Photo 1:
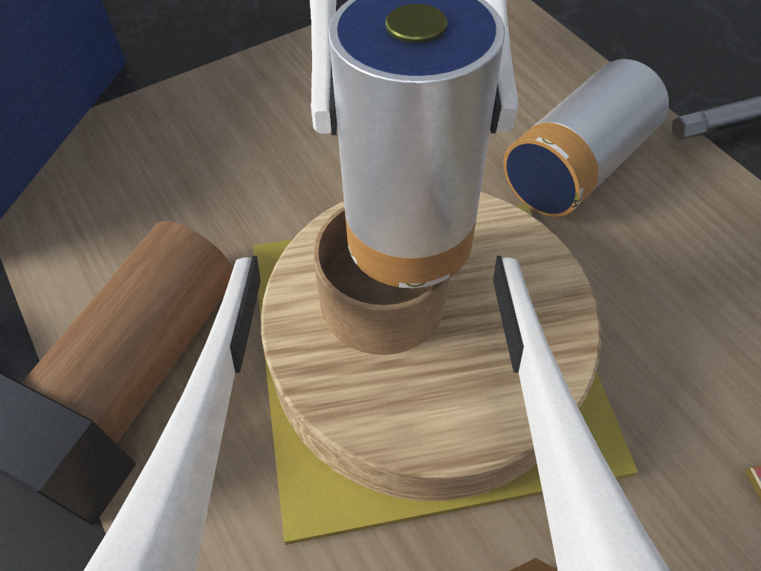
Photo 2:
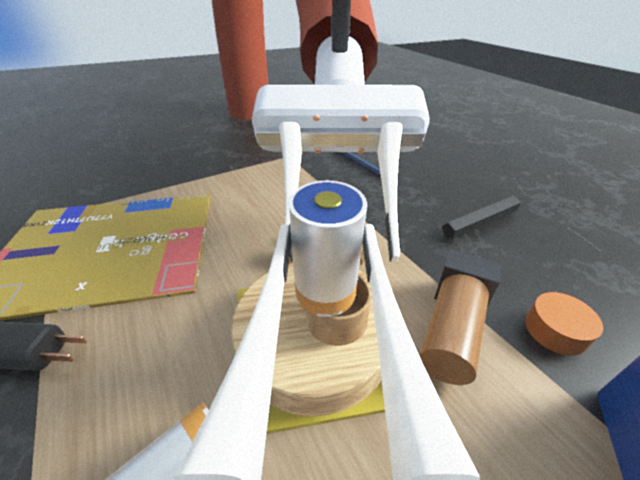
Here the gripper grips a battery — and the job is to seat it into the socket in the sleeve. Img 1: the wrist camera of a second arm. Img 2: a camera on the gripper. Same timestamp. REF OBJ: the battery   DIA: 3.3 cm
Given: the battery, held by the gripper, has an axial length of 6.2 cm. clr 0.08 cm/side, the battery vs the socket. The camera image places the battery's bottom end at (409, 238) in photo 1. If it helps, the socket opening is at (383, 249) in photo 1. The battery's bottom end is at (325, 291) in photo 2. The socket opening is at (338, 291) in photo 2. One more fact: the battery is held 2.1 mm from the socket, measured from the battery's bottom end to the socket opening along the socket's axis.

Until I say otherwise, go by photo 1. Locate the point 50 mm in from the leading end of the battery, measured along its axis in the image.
(414, 76)
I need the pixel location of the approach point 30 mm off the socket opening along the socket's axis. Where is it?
(384, 170)
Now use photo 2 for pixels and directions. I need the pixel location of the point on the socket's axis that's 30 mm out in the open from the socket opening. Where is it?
(339, 251)
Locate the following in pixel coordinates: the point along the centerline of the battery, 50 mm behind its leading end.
(327, 221)
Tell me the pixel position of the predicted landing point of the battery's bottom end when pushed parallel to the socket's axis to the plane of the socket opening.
(325, 294)
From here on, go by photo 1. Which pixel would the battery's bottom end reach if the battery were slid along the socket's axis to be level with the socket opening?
(409, 243)
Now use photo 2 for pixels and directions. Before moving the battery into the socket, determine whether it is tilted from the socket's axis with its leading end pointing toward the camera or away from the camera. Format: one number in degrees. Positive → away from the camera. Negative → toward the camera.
3
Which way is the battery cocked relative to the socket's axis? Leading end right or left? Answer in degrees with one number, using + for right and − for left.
-1
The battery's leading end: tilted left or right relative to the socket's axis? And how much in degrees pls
Left, 1°
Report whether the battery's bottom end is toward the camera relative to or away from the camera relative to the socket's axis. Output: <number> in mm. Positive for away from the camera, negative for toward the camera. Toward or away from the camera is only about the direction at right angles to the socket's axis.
-2.1
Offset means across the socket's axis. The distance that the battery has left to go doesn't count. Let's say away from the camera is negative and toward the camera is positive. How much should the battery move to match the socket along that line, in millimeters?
-2.1 mm
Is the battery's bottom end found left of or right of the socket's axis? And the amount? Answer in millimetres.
Left, 7.0 mm
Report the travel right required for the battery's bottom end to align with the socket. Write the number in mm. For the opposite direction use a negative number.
7.0
